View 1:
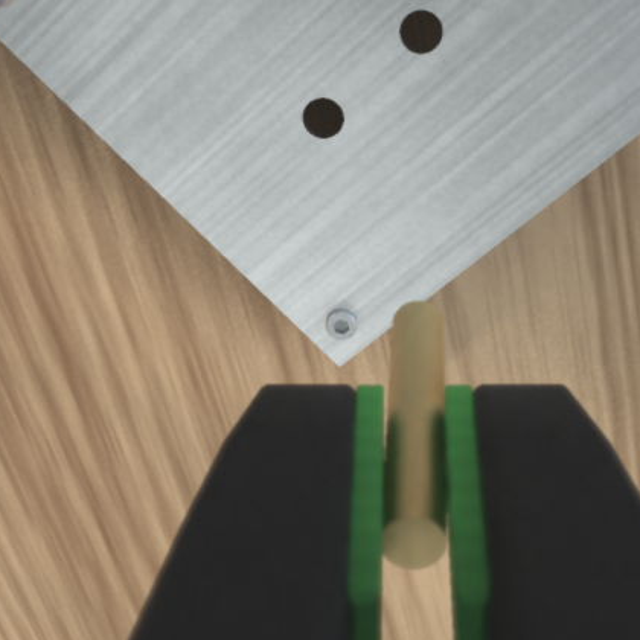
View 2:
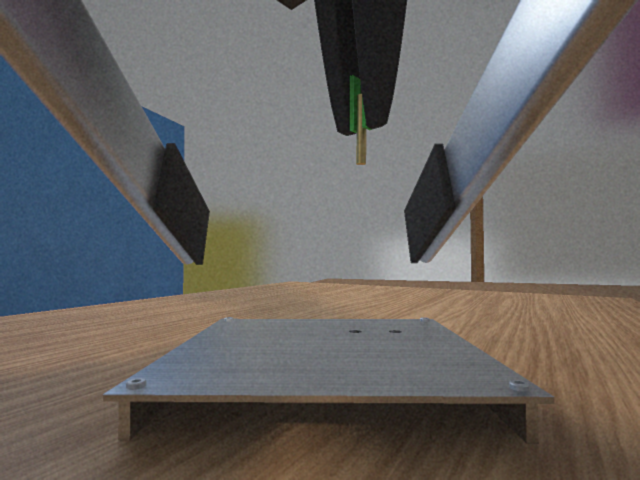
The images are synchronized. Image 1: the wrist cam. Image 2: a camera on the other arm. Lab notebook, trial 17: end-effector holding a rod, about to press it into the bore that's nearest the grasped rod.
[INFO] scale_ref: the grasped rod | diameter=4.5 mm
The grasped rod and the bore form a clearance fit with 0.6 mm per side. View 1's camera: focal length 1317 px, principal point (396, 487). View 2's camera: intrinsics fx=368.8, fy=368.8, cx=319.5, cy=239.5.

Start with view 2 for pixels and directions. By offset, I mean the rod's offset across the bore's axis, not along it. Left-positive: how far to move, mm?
3 mm
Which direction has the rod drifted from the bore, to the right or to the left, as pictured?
It has drifted to the right.
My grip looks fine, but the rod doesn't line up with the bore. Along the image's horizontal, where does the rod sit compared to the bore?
To the right of it.
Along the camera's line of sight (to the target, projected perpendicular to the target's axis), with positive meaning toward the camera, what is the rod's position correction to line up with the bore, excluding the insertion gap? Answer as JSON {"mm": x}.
{"mm": 2}
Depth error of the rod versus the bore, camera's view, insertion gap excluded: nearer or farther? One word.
farther
